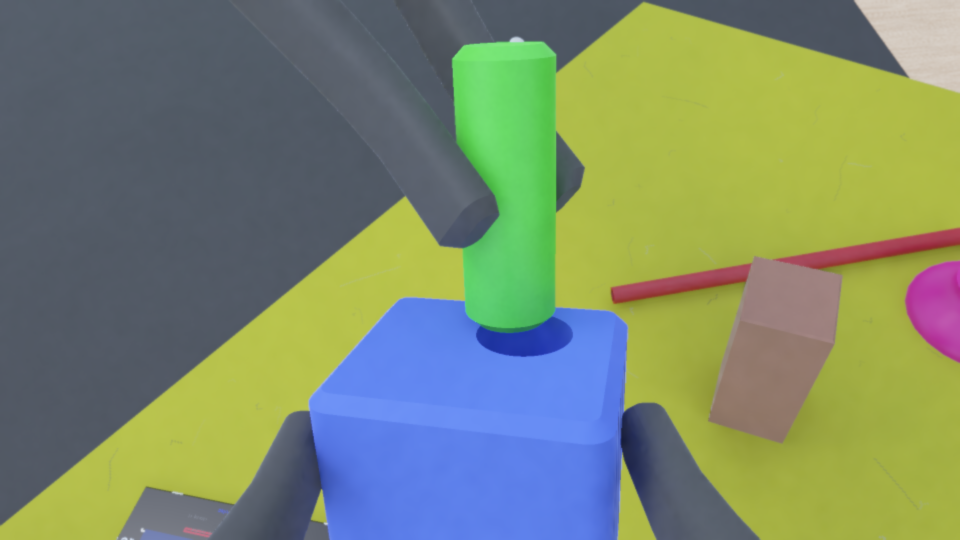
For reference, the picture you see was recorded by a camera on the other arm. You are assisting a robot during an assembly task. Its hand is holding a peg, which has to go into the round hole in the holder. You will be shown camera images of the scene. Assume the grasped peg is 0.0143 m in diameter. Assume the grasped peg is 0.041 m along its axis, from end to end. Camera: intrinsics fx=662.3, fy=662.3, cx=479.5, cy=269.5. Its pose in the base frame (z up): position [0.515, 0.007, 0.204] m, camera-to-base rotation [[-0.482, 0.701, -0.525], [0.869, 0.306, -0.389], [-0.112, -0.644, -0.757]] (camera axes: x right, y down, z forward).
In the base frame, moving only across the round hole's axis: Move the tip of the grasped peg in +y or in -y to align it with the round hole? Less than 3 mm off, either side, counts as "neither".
+y
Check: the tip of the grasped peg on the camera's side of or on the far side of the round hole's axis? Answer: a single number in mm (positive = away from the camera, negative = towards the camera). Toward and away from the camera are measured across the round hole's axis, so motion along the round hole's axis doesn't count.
+5
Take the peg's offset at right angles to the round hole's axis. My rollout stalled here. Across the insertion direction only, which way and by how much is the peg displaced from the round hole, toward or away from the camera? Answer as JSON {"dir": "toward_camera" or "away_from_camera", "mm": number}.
{"dir": "away_from_camera", "mm": 5}
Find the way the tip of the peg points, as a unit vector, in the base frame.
[0.44, 0.18, -0.88]
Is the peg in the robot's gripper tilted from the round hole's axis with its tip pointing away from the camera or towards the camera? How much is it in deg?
0°
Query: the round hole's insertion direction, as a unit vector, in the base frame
[0.44, 0.18, -0.88]
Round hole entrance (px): (524, 333)
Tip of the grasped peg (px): (510, 317)
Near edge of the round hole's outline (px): (525, 356)
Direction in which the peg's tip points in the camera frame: [0.04, 0.93, 0.36]
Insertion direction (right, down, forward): [0.04, 0.93, 0.36]
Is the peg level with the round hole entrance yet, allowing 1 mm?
Yes
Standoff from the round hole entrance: 0 mm
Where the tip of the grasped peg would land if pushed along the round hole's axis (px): (510, 318)
